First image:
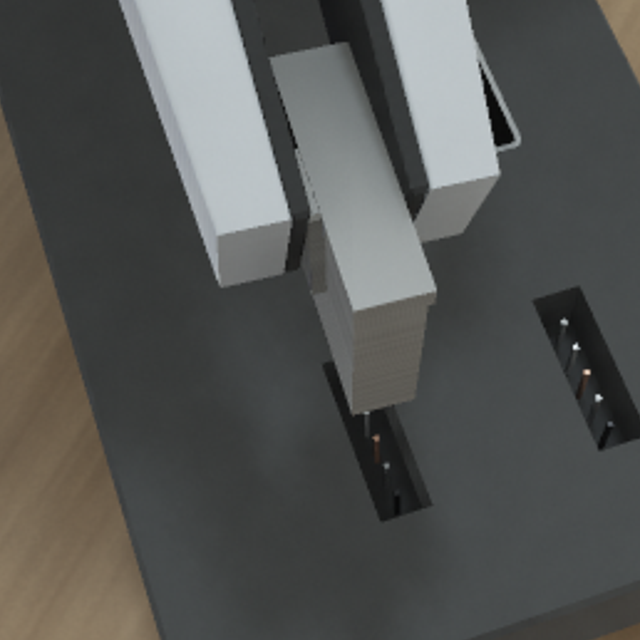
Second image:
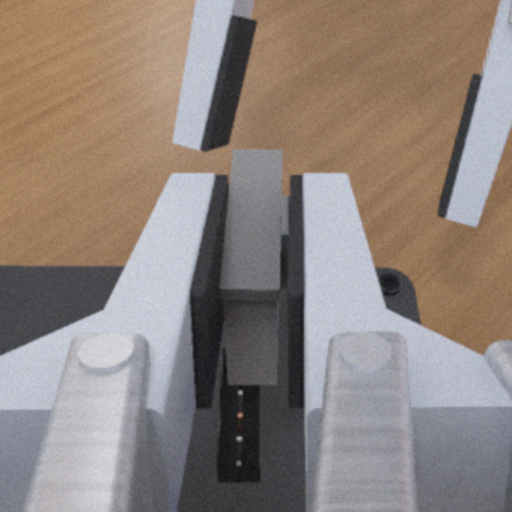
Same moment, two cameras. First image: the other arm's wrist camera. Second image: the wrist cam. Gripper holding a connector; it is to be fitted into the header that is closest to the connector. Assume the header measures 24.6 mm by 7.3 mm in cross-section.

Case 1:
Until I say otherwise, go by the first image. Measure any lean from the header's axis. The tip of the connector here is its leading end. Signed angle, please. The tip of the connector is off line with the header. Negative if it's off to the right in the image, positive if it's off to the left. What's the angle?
2.6°
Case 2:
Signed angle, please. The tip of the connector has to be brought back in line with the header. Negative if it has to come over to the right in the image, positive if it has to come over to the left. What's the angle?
-2.6°
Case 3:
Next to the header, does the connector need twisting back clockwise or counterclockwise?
counterclockwise
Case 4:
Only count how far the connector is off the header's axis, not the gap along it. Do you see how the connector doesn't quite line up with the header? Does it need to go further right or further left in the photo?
It needs to go further right.
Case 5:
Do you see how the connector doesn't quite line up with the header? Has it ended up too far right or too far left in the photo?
It's ended up too far left.
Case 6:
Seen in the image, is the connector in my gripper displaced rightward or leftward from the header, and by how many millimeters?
Leftward, 2.2 mm
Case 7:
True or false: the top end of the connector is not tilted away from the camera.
True
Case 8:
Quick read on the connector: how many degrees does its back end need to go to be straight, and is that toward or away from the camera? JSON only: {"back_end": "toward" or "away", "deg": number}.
{"back_end": "away", "deg": 2.4}
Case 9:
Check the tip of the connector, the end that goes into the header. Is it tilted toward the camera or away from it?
Away from it
